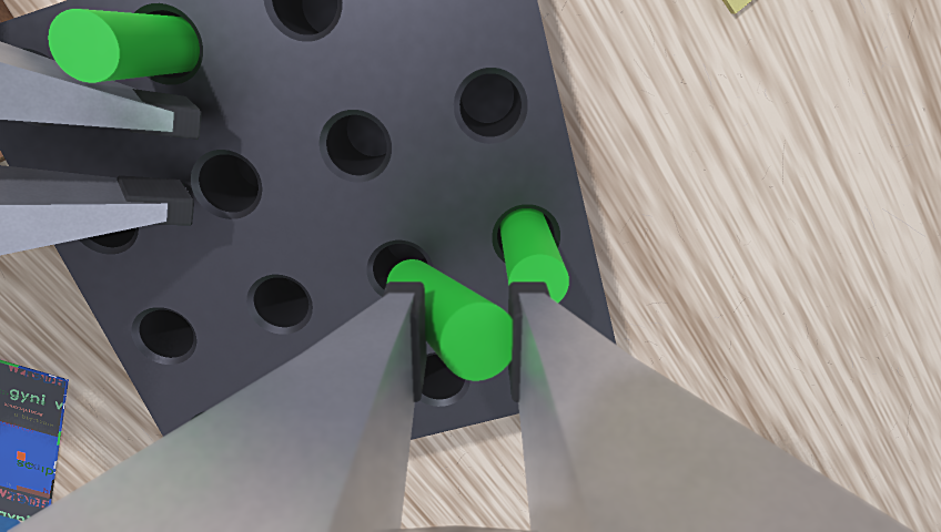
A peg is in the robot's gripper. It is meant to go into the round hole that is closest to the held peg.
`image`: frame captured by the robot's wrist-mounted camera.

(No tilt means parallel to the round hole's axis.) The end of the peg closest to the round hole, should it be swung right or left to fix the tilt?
It should be swung right.
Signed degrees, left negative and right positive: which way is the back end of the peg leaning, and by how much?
+12°
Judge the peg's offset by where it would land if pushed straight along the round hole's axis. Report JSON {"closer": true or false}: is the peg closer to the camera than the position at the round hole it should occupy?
{"closer": true}
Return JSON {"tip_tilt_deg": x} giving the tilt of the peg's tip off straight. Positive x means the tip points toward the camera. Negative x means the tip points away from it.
{"tip_tilt_deg": -17}
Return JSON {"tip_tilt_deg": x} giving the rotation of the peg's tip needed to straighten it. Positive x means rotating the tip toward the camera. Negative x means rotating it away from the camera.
{"tip_tilt_deg": 17}
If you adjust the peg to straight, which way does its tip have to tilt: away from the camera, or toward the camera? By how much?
Toward the camera, 17 degrees
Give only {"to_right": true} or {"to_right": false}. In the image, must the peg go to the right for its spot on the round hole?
{"to_right": false}
